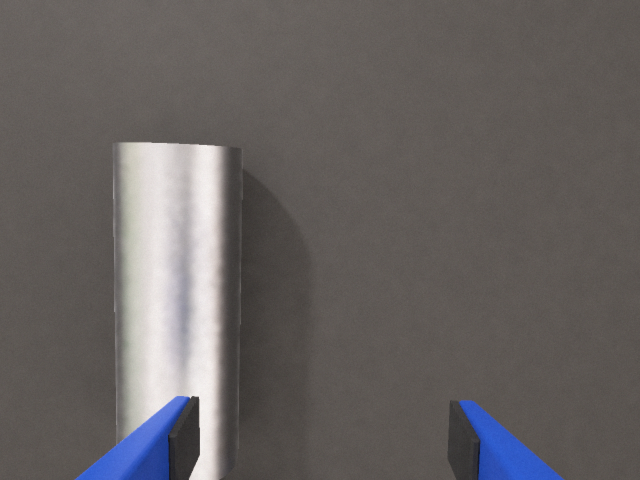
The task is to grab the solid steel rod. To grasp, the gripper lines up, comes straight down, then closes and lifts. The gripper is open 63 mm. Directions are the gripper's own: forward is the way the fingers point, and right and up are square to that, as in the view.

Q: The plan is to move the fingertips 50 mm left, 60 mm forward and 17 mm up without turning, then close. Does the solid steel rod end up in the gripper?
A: Yes.

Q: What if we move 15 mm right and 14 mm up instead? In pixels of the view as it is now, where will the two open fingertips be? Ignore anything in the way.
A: (260, 374) and (512, 378)

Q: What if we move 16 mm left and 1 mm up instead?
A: (136, 420) and (384, 424)
